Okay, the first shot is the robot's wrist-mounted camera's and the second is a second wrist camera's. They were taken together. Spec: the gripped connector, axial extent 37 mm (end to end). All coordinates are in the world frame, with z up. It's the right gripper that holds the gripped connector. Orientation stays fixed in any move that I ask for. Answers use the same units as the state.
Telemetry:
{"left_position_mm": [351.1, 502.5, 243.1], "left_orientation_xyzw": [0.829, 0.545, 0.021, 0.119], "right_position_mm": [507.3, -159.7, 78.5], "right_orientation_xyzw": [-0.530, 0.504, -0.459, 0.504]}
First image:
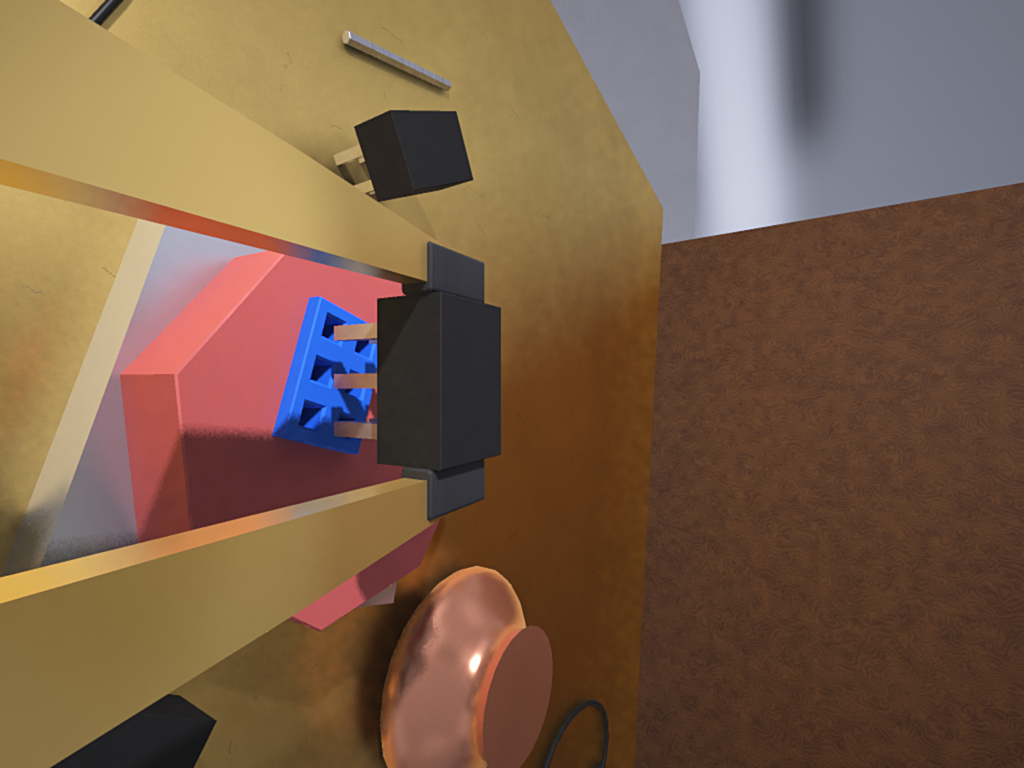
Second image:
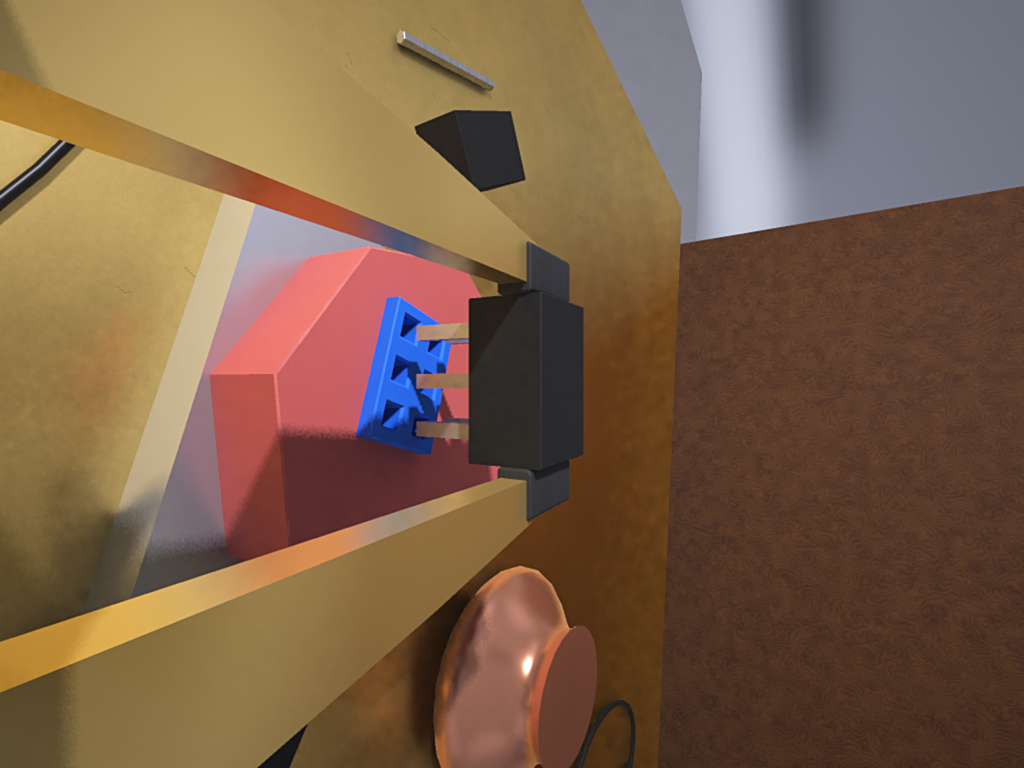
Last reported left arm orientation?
[0.829, 0.545, 0.021, 0.119]
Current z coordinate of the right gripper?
78.5
